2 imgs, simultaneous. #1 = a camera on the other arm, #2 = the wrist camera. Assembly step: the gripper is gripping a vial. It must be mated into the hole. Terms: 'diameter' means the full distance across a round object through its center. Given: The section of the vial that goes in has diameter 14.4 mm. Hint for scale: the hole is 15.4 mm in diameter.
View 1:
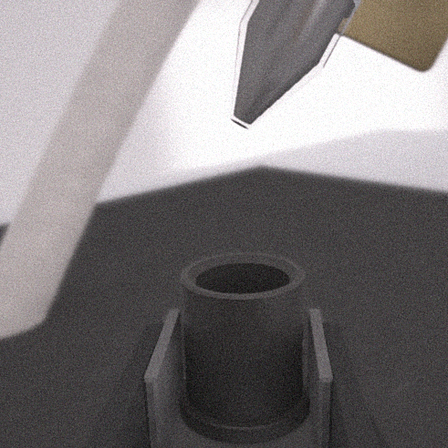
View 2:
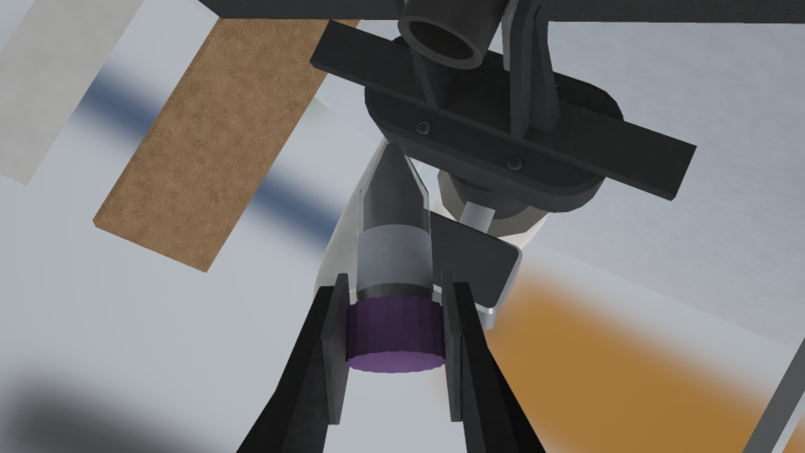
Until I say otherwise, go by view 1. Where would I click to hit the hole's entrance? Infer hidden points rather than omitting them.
(242, 272)
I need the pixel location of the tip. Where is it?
(239, 124)
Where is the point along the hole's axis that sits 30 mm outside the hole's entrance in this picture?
(238, 82)
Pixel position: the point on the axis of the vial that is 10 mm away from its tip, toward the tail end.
(271, 65)
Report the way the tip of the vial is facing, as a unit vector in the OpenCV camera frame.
[-0.48, 0.88, 0.02]
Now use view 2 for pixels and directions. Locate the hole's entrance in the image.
(438, 45)
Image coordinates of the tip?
(392, 143)
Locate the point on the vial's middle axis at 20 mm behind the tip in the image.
(394, 227)
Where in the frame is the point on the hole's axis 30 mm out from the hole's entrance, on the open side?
(380, 169)
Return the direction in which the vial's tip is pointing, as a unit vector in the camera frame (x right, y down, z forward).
[-0.02, -0.90, 0.44]
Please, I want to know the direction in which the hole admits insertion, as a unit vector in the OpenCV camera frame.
[0.42, -0.91, 0.06]
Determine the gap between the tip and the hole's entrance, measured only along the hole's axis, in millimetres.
23.9
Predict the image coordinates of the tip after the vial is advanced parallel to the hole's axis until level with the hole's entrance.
(438, 45)
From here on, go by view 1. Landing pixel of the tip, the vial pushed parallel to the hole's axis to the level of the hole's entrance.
(242, 272)
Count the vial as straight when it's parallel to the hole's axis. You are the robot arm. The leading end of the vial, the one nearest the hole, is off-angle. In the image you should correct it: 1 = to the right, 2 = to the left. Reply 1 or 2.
1
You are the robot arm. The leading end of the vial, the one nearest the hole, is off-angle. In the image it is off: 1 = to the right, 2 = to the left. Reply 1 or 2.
2
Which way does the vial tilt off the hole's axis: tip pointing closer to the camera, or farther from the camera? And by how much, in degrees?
17° closer
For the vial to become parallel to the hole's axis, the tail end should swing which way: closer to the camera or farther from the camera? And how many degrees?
17° closer
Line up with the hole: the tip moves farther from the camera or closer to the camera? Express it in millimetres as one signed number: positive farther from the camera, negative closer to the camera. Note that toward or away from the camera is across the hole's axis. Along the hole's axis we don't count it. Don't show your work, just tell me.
0.0
